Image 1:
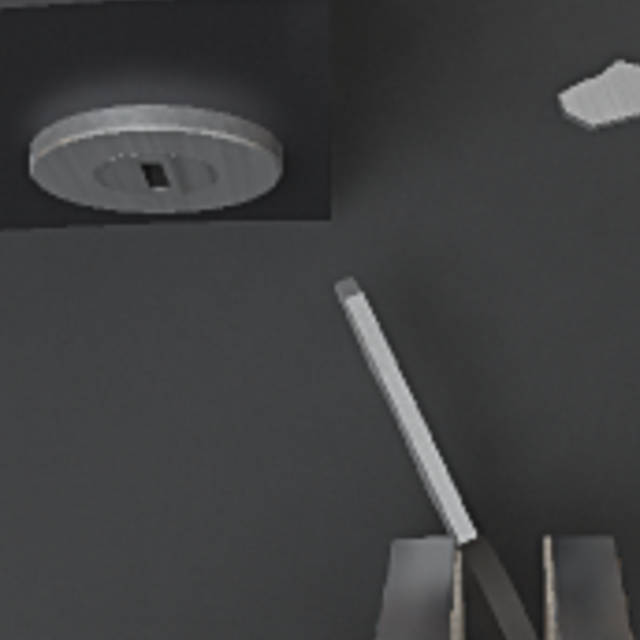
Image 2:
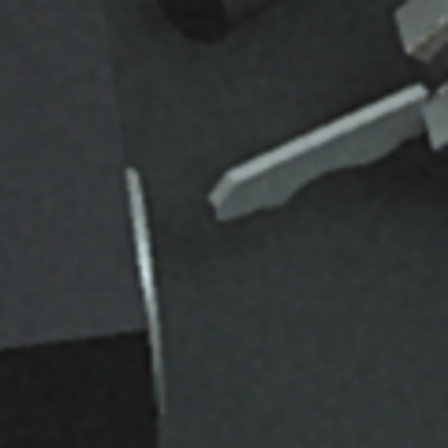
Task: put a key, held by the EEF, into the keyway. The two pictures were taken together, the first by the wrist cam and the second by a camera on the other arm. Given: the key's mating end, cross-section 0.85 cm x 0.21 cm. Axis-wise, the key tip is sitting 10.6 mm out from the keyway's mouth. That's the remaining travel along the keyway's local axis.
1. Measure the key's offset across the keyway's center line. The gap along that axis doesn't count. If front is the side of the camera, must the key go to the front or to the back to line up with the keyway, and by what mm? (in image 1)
To the front, 8.5 mm.
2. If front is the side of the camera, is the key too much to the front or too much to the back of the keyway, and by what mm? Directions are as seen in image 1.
Too much to the back, 8.5 mm.
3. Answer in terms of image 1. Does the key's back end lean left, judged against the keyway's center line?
No
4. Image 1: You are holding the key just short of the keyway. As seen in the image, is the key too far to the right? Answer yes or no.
Yes
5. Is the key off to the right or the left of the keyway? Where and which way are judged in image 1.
It's off to the right.
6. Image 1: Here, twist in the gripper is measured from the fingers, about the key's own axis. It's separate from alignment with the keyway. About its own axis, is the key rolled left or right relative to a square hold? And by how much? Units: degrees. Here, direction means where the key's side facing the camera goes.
7.5° right
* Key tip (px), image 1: (343, 283)
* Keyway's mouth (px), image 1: (155, 175)
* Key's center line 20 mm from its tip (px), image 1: (414, 432)
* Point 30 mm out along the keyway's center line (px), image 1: (148, 435)
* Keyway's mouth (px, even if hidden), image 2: (148, 291)
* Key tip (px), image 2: (212, 209)
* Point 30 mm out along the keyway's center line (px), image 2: (401, 262)
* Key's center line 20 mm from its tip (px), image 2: (338, 149)
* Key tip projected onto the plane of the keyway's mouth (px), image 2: (132, 219)
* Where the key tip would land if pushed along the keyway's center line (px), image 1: (344, 199)
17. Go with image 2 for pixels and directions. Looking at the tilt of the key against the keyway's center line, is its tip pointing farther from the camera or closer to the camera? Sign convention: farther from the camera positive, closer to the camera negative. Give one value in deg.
-16.1
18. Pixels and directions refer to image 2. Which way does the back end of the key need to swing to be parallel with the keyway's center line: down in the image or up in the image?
Down
